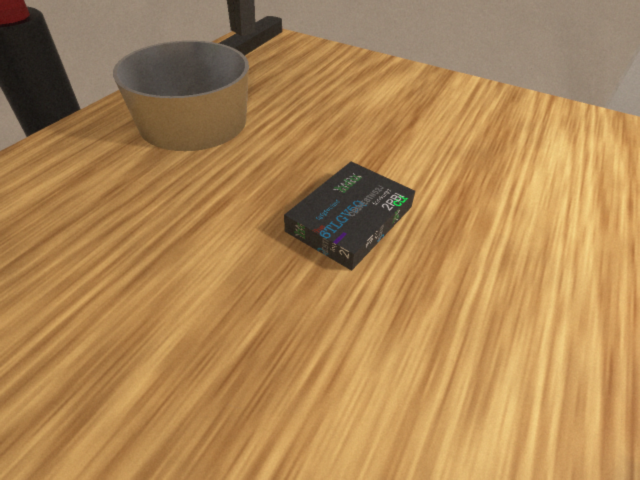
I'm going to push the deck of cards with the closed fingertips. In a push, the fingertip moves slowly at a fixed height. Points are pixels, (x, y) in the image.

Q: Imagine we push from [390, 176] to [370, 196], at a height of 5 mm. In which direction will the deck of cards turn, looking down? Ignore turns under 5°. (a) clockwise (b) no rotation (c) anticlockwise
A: b
